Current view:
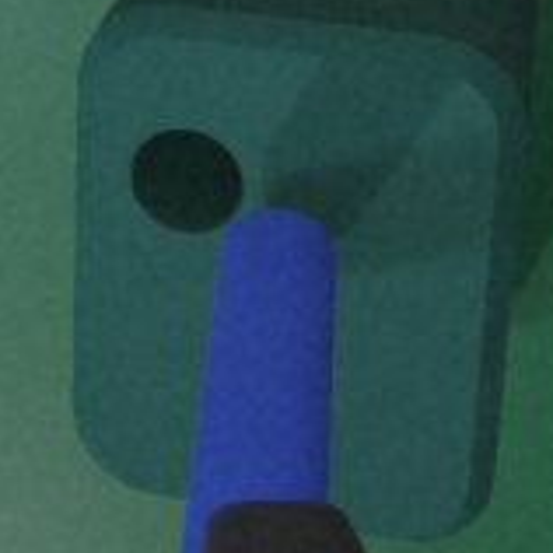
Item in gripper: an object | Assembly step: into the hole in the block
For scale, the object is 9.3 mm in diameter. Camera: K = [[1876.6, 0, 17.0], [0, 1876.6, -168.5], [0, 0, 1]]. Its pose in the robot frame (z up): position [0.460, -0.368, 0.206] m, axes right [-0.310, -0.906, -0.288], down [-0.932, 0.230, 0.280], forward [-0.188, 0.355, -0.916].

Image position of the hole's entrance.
[186, 181]
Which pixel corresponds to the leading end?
[278, 252]
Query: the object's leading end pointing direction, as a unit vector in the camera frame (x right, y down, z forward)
[0.18, -0.38, 0.91]
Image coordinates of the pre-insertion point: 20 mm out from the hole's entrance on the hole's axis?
[129, 305]
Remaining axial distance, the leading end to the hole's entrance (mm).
3.0 mm
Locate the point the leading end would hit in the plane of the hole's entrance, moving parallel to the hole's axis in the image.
[284, 234]
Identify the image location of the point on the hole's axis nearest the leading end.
[178, 198]
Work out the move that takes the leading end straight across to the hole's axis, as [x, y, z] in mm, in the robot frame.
[6.1, 6.6, 0.0]
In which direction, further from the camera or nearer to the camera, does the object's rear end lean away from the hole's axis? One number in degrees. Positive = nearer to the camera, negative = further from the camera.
-4
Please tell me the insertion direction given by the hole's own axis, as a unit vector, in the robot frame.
[0.00, 0.00, -1.00]
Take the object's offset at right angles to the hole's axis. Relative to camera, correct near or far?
Near
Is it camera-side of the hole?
No.
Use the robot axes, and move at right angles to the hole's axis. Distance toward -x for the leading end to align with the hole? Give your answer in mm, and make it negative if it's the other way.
-6.1
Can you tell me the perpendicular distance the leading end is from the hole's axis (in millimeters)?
9.0 mm
